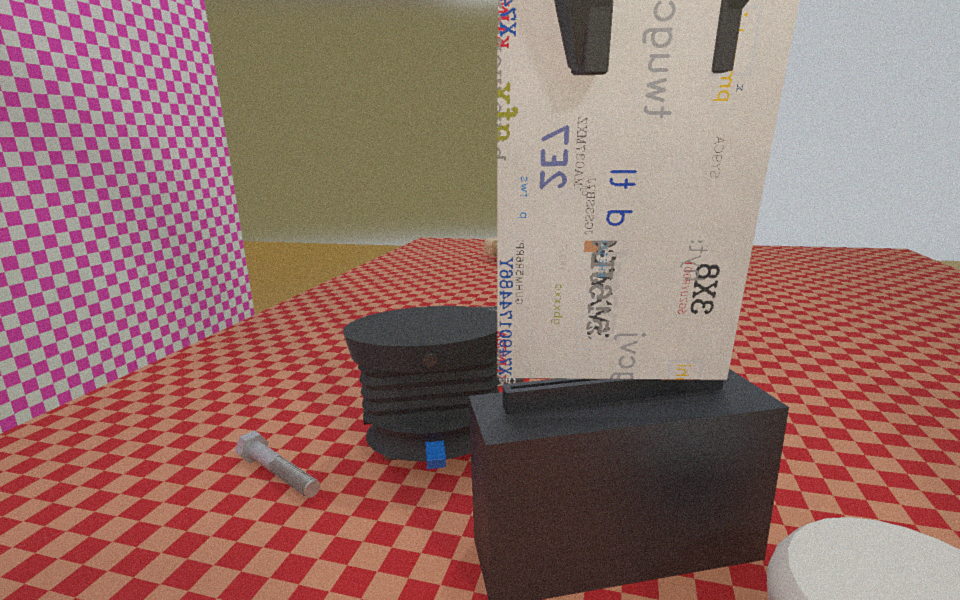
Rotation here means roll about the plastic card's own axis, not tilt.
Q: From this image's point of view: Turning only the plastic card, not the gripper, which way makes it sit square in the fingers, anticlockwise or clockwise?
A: anticlockwise
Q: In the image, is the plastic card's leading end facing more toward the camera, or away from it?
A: away
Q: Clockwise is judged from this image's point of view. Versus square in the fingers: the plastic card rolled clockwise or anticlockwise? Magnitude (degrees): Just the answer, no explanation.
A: 12.8° clockwise
